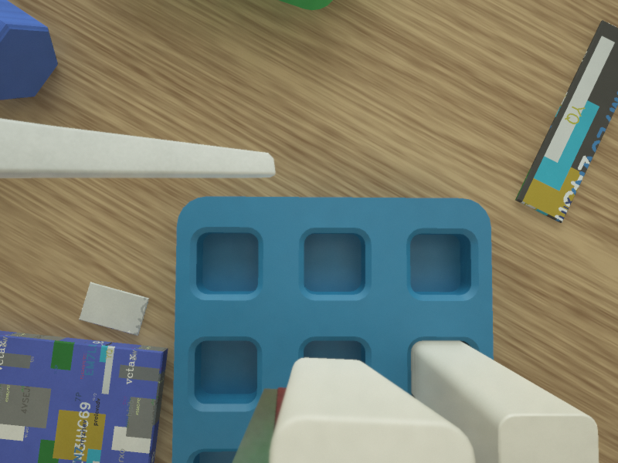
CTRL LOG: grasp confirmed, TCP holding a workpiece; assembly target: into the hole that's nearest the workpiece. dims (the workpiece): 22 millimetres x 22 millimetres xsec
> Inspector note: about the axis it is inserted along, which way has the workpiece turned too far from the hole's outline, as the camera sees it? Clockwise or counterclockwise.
clockwise
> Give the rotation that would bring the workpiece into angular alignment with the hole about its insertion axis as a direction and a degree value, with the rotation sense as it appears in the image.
anticlockwise 2 deg
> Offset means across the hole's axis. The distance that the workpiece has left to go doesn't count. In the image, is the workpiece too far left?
Yes
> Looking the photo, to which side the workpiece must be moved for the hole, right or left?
Right
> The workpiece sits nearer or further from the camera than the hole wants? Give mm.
Nearer, 4.8 mm.
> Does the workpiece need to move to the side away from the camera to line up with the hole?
Yes
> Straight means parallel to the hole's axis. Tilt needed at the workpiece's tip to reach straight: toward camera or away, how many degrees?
Toward, 11°
